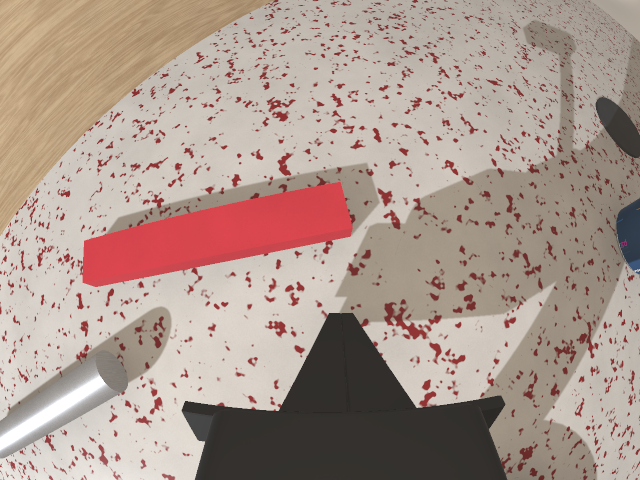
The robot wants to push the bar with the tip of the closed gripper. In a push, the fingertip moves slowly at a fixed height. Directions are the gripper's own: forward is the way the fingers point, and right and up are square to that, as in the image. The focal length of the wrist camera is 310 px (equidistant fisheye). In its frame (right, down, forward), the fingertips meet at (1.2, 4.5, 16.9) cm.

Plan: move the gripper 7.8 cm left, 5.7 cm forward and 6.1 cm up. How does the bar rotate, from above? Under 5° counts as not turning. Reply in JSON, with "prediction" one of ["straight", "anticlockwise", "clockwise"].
{"prediction": "anticlockwise"}

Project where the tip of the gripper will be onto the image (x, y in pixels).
(220, 188)

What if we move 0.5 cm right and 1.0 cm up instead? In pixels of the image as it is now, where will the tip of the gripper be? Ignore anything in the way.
(350, 307)

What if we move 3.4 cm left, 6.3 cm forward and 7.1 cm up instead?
(285, 170)
